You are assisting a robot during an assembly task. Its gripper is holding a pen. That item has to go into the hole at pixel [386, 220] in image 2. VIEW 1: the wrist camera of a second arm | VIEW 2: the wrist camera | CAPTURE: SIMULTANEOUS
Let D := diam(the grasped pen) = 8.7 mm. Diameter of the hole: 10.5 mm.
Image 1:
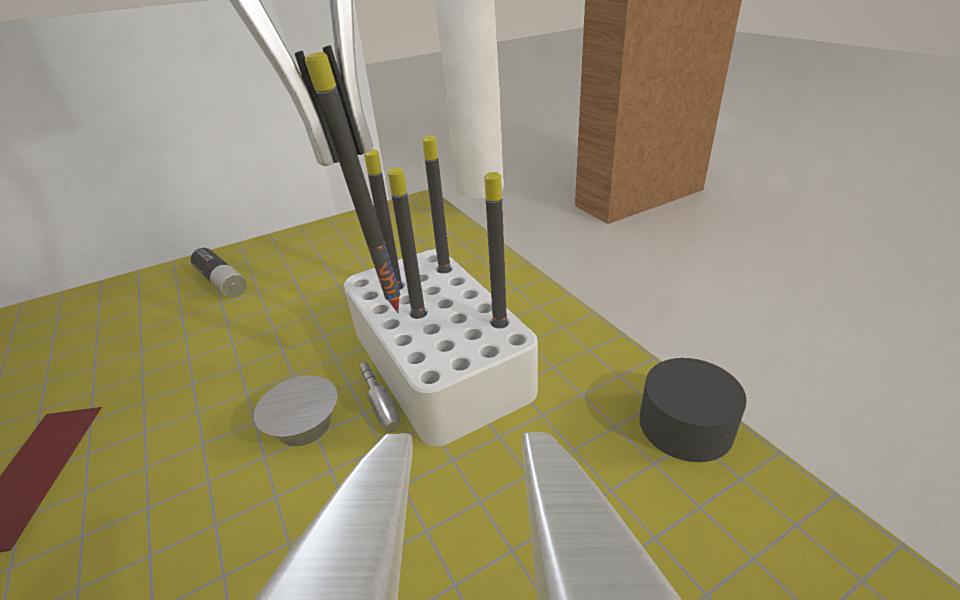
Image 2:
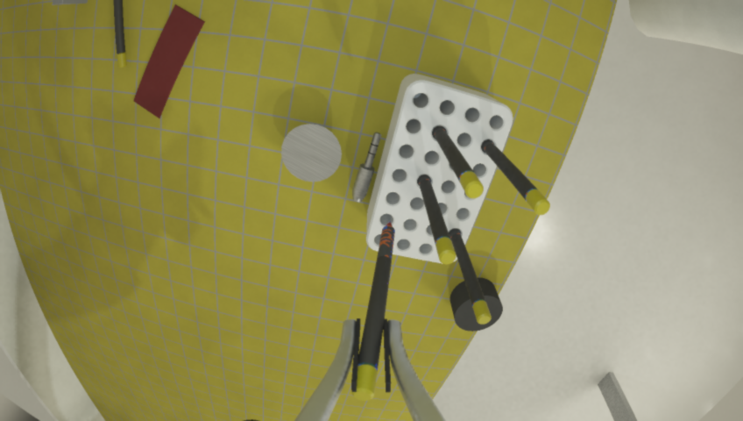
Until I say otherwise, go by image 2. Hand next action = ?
Swing the pen's back end 6° right, pivoting on its leading end. Shift the pen 2.3 mm left and 12.4 mm away from the camera. Then push it straight in.
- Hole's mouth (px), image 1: [415, 356]
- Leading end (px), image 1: [398, 312]
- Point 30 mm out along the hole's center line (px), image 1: [408, 314]
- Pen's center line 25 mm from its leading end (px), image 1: [386, 277]
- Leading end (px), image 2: [389, 221]
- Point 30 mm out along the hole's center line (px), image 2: [387, 242]
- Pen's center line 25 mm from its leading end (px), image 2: [386, 241]
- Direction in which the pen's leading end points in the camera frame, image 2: [0.12, -0.46, 0.88]
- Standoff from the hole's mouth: 23.9 mm
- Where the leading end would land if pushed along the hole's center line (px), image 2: [388, 205]
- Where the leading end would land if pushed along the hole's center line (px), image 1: [404, 345]
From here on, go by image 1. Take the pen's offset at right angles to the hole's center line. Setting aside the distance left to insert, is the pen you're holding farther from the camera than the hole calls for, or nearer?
Farther
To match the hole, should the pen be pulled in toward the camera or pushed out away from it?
Pulled in
